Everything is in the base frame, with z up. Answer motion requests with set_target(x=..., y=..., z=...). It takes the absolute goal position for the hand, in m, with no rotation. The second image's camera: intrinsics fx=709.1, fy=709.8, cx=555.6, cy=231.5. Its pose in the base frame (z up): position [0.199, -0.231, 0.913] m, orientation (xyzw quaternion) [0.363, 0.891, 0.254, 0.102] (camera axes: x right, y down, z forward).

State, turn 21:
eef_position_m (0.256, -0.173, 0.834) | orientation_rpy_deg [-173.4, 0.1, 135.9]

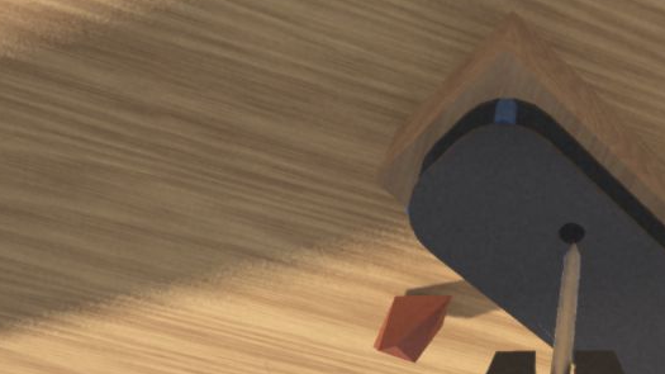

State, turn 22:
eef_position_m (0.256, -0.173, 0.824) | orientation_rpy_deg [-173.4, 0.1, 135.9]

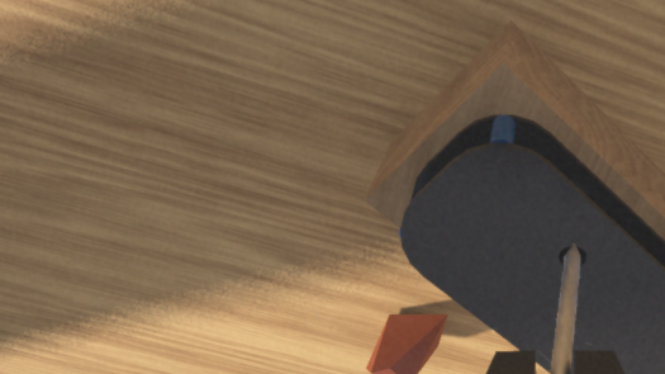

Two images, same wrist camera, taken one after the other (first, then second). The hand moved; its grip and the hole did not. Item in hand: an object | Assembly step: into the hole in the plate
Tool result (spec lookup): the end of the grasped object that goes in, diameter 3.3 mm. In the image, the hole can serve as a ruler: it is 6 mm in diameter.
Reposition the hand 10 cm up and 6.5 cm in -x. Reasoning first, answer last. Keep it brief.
Now at (0.256, -0.173, 0.824)
Move by (-0.065, 0.000, 0.100)
x: 0.256 - 0.065 = 0.191
y: -0.173 + 0.000 = -0.173
z: 0.824 + 0.100 = 0.924
So: set_target(x=0.191, y=-0.173, z=0.924)
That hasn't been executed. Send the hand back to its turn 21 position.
set_target(x=0.256, y=-0.173, z=0.834)
